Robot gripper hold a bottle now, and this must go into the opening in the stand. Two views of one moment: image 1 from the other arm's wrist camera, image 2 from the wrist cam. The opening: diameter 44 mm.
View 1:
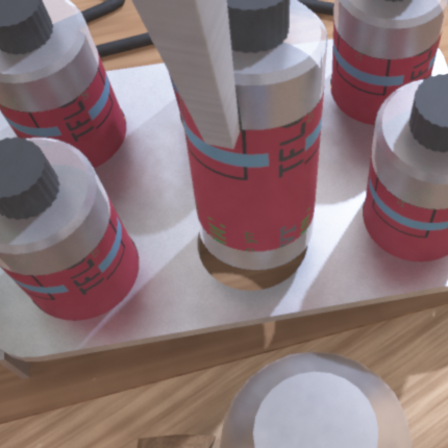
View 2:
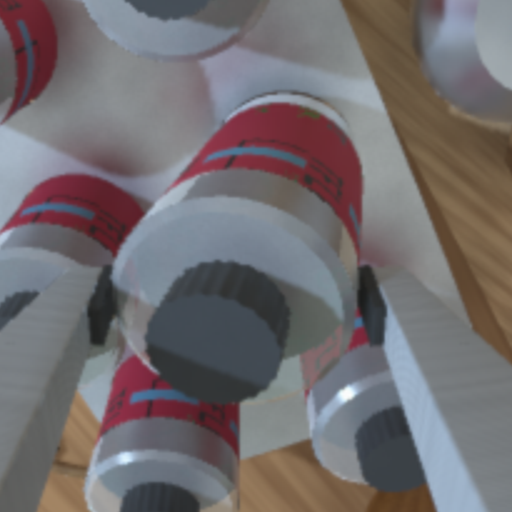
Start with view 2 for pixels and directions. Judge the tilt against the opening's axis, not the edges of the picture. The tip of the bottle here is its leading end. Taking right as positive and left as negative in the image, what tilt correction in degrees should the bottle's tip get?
-10°
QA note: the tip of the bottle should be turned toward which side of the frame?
Left
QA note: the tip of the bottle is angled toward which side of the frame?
Right
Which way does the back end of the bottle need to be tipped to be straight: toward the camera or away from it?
The back end needs to be tipped away from the camera.
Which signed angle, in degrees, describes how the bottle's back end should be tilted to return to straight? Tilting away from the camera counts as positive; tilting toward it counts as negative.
+3°
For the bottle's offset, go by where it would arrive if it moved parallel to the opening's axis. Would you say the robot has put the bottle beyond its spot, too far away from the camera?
No
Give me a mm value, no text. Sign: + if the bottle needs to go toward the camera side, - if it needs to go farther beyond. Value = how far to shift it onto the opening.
-2
